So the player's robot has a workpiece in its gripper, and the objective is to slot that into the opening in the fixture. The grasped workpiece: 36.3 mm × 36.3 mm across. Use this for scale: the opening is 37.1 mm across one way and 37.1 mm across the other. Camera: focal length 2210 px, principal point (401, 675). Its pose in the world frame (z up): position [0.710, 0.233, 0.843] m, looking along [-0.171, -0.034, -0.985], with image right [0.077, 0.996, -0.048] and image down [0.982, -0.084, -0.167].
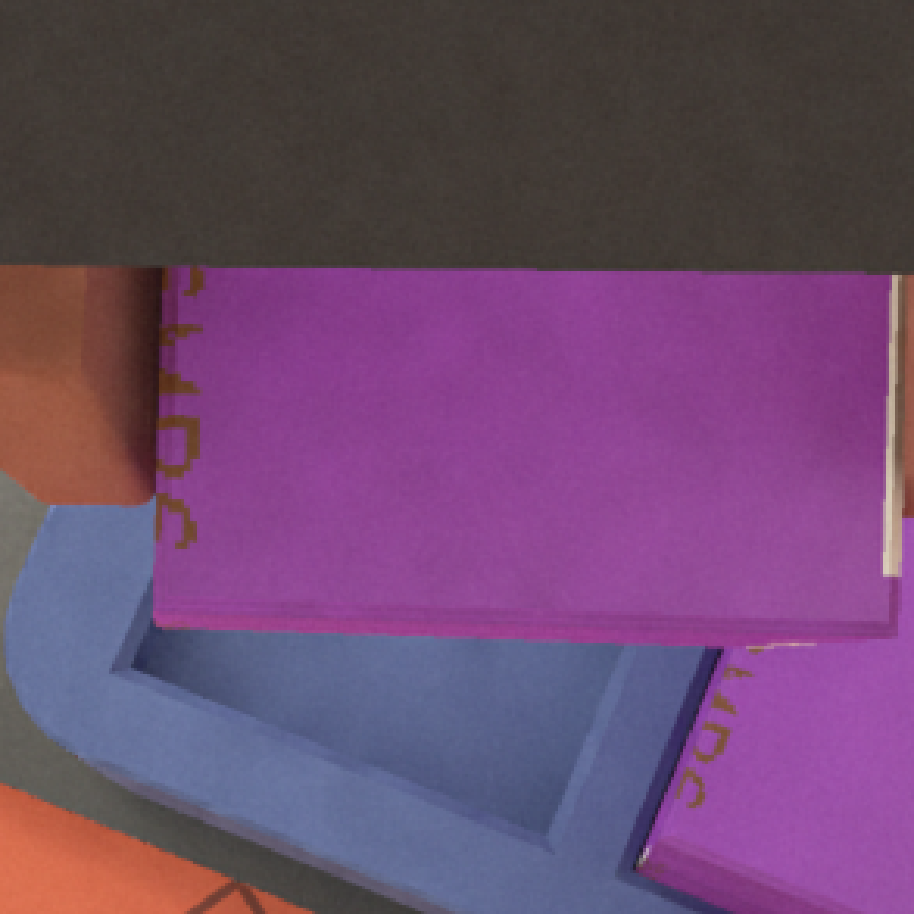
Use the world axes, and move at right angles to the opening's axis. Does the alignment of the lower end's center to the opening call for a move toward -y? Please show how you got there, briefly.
Move to the right ≈ -4.5 mm, along [0.08, 1.00, 0.00]
Move toward the bottom of the picture ≈ 1.4 mm, along [1.00, -0.08, 0.00]
y: -4.5 × 1.0 + 1.4 × -0.08 = -4.6 mm
=> yes
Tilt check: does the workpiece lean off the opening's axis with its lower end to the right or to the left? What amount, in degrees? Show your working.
Lower end at (465, 340)
20 mm back along its center line: (516, 280)
If it were straight, that would be at (458, 219)
The difference has a component of 57.5 px to the right
At about 19.23 px/mm, that's 57.5 / 19.23 = 3.0 mm
Its top leans asin(3.0 / 20) = 9° that way, so its lower end points to the left
=> left, 9°
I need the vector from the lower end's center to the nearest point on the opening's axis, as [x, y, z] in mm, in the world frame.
[1.0, -4.6, 0.0]
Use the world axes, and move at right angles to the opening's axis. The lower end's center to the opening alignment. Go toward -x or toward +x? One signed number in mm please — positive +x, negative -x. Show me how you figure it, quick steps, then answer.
Move to the right ≈ -4.5 mm, along [0.08, 1.00, 0.00]
Move toward the bottom of the picture ≈ 1.4 mm, along [1.00, -0.08, 0.00]
x: -4.5 × 0.08 + 1.4 × 1.0 = 1.0 mm
=> 1.0
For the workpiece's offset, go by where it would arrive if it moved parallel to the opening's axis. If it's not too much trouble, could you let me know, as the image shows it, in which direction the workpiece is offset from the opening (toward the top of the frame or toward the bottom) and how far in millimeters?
Toward the top of the frame, 1.4 mm
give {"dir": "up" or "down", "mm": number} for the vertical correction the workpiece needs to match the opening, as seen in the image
{"dir": "down", "mm": 1.4}
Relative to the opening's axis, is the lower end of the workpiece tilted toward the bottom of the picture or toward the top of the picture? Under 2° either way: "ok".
up
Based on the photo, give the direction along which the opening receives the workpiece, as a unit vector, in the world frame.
[0.00, 0.00, -1.00]
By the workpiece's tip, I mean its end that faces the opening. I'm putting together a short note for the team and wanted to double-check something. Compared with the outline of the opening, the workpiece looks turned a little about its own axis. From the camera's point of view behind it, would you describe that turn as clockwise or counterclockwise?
Counterclockwise
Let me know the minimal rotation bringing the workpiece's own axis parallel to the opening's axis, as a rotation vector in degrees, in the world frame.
[8, -10, 0]
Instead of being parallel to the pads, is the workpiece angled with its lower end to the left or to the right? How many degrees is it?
left, 9°
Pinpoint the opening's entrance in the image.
(422, 542)
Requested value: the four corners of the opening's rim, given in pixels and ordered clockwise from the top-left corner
(302, 264), (714, 421), (547, 835), (127, 665)
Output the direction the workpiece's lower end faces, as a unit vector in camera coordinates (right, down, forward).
[-0.10, 0.01, 0.99]
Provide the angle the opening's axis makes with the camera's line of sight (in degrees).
13°
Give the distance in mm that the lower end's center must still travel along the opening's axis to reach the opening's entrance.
Hard to tell from nearly end-on: roughly 38 to 57 mm. A side view would settle it.
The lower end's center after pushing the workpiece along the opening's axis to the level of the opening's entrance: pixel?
(476, 526)
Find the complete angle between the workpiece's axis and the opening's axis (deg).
13°
